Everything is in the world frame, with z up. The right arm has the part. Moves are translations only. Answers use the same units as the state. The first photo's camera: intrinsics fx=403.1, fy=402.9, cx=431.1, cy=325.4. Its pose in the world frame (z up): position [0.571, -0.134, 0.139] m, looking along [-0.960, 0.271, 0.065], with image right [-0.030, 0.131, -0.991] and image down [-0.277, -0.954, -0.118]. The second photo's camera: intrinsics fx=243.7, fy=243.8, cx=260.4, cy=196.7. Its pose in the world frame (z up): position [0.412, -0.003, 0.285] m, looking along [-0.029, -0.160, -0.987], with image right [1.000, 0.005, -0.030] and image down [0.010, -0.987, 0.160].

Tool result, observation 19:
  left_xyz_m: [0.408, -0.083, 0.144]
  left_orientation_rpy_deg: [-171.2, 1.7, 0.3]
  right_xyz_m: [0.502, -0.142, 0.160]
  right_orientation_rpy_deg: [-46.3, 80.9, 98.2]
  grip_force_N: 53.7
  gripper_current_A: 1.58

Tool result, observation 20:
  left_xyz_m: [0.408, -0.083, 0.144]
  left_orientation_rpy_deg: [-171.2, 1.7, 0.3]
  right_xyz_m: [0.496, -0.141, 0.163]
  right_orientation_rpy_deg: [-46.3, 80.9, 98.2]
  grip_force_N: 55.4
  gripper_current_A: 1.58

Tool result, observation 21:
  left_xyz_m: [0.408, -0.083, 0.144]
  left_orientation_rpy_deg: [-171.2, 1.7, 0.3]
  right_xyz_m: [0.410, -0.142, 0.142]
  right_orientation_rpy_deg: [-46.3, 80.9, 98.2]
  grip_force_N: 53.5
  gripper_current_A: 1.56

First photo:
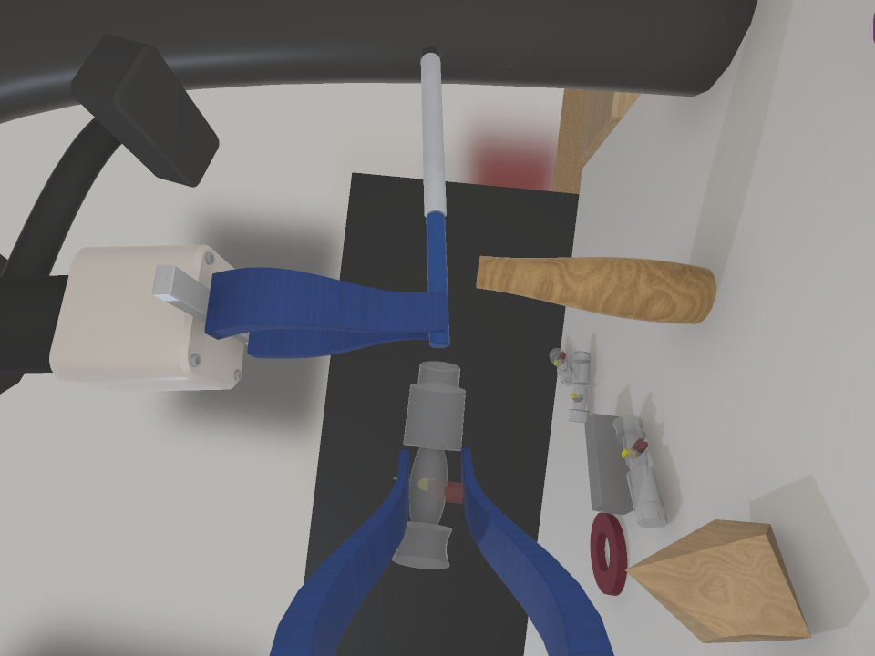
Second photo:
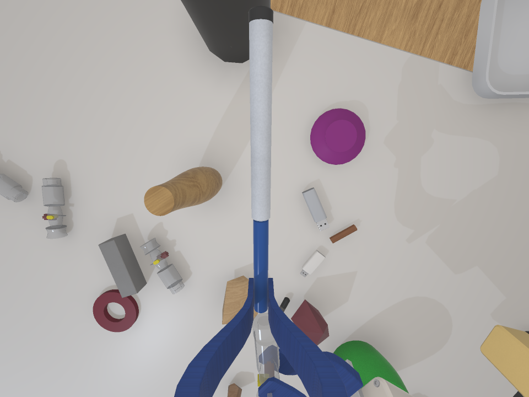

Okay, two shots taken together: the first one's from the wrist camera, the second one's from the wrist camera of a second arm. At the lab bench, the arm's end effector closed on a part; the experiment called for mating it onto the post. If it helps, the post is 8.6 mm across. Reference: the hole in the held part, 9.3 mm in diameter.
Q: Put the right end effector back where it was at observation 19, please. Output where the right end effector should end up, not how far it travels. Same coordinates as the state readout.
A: [0.502, -0.142, 0.160]
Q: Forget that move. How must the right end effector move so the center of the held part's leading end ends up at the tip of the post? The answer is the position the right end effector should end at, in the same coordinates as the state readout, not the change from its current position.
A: [0.408, -0.133, 0.143]
